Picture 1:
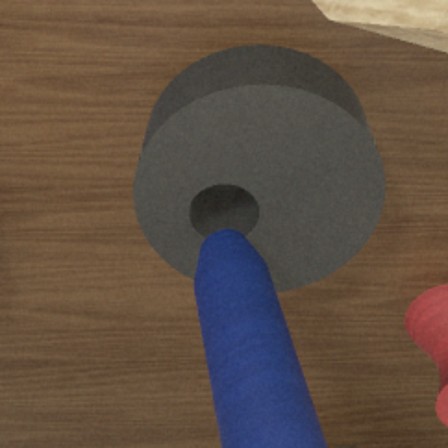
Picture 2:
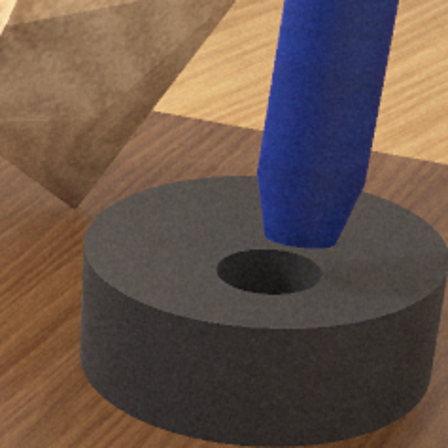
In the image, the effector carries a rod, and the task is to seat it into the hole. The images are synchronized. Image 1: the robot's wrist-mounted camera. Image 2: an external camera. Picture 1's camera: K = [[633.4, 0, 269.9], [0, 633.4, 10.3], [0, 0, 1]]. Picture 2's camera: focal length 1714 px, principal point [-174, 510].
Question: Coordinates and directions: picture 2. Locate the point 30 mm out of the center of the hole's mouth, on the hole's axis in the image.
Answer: [285, 108]
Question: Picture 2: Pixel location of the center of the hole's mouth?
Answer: [268, 271]
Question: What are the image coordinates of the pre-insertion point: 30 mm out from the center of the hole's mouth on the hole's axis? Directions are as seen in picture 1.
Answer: [221, 305]
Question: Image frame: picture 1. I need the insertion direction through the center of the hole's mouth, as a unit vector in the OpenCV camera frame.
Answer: [-0.05, -0.36, 0.93]
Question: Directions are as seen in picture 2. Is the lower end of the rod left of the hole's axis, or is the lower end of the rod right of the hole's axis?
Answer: Right
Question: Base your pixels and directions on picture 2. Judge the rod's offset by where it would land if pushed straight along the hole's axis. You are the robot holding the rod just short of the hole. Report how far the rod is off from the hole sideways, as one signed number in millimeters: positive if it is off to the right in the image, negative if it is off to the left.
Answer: +5 mm
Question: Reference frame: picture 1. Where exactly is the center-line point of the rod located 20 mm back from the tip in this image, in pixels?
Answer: [239, 310]
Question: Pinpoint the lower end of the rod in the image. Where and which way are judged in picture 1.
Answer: [223, 249]
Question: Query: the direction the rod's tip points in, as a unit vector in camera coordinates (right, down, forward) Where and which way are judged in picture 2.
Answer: [-0.05, 0.91, 0.41]
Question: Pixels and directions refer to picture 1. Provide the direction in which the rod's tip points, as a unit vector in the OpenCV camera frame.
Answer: [-0.24, -0.34, 0.91]
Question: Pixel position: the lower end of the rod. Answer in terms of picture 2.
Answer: [300, 238]
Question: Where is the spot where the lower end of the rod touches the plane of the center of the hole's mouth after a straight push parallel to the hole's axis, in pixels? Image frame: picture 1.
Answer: [224, 229]
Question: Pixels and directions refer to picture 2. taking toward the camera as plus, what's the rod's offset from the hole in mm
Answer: +2 mm
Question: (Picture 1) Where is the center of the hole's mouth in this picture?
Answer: [224, 213]
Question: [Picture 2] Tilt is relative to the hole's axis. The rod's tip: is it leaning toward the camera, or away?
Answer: toward
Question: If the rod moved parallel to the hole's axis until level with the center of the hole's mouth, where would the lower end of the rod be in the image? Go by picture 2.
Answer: [295, 277]
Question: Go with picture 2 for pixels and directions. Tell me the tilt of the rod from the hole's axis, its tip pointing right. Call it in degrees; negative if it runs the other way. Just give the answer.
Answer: -3
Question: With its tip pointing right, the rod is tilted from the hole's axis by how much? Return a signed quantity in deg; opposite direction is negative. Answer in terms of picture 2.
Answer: -3
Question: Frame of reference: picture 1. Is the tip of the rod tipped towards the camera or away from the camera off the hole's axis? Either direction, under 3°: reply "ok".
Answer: ok
